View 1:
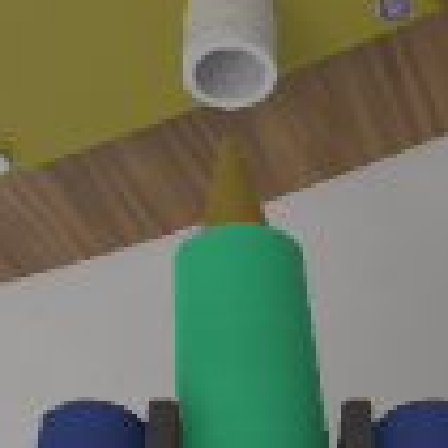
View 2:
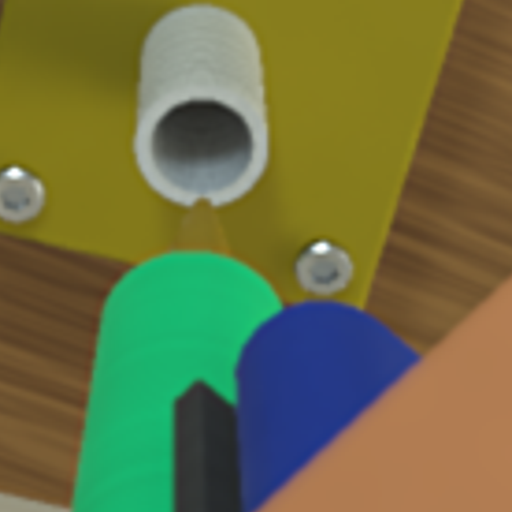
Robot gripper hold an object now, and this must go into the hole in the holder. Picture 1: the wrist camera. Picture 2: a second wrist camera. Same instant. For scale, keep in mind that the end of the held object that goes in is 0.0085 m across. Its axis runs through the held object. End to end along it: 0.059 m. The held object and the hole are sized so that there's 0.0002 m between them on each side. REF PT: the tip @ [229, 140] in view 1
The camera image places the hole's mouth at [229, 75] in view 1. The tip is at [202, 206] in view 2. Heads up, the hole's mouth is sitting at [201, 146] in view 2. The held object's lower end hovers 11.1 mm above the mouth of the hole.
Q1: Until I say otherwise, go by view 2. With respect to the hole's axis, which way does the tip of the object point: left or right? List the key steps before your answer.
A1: Tip at [202, 206]
20 mm back along its center line: [192, 350]
If it were straight, that would be at [204, 340]
The difference has a component of 11.7 px left
At about 14.35 px/mm, that's 11.7 / 14.35 = 0.8 mm
Its rear end leans asin(0.8 / 20) = 2° that way, so its tip points right
Answer: Right
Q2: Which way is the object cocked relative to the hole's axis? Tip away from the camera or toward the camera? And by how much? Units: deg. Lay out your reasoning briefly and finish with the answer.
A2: If it were straight, the object would be seen about 27° from end-on
It's seen about 30° from end-on
Its rear end leans 30 - 27 = 3° away from the camera, so its tip points toward the camera
Answer: Toward, 3°
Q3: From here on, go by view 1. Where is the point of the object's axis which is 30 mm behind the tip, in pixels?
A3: [246, 359]
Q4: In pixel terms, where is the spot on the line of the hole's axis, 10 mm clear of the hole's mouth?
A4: [229, 133]
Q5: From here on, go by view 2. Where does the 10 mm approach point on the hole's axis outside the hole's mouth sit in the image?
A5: [202, 200]
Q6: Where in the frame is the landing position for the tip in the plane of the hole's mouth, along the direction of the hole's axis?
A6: [201, 146]
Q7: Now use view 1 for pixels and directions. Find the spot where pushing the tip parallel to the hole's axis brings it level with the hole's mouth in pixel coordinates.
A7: [229, 75]
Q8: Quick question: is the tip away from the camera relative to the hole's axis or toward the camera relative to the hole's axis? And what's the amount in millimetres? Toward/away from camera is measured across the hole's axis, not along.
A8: 0.0 mm
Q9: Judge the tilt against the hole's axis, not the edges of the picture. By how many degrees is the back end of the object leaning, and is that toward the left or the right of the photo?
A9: 3°, toward the right.
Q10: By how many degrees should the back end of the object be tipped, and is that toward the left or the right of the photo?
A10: 3°, toward the left.
